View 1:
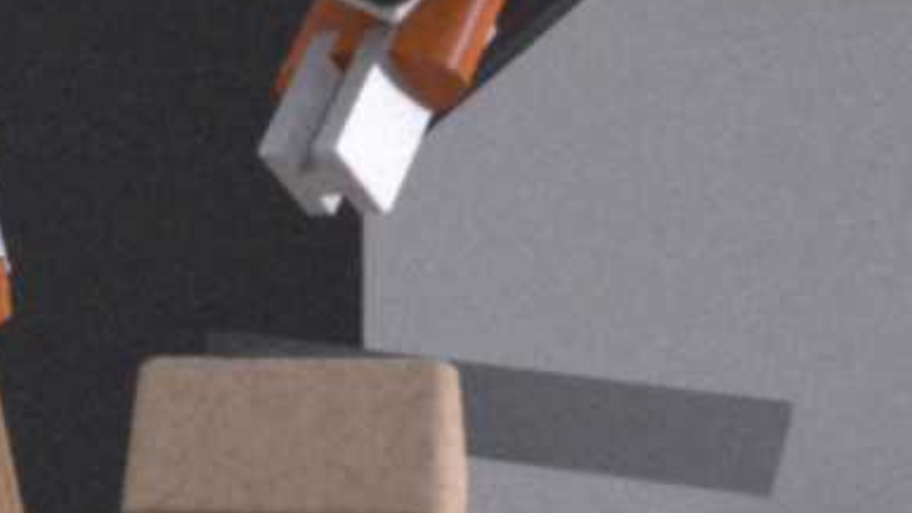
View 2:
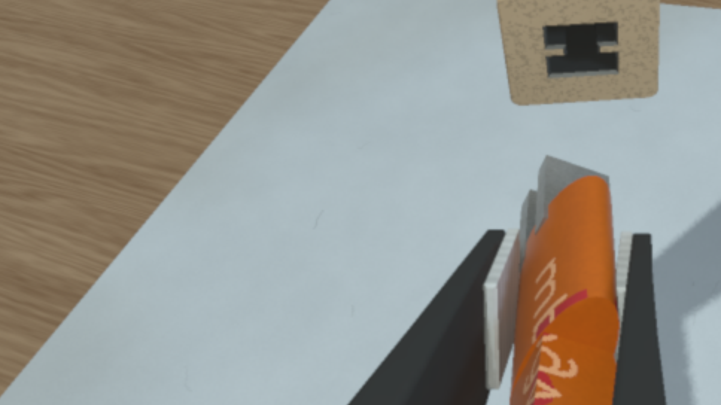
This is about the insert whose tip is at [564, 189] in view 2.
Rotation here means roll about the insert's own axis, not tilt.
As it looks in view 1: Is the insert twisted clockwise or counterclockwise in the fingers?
counterclockwise
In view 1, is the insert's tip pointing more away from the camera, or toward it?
toward
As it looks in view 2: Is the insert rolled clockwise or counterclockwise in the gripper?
clockwise
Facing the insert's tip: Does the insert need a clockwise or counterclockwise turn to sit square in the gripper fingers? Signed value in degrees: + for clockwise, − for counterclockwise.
24
